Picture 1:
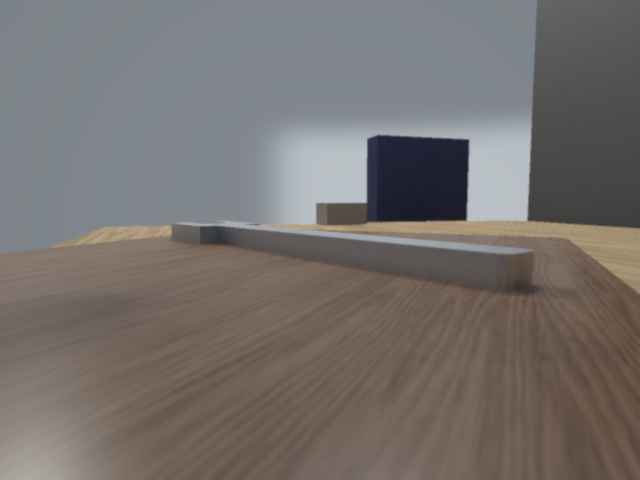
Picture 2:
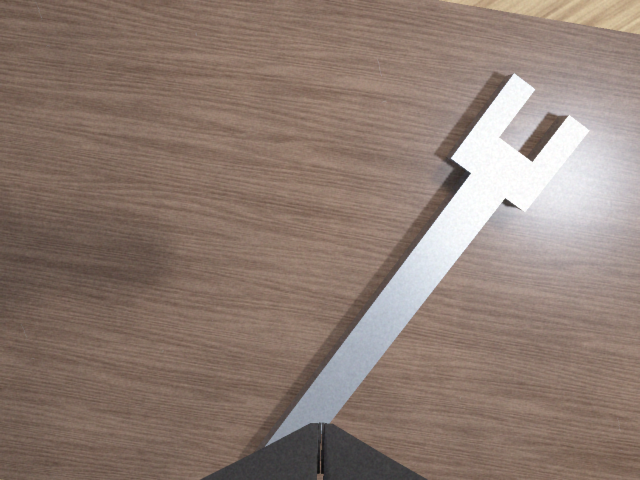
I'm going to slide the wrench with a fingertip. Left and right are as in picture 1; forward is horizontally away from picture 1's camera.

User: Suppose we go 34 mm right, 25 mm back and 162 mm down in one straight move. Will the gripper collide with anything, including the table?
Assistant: No.
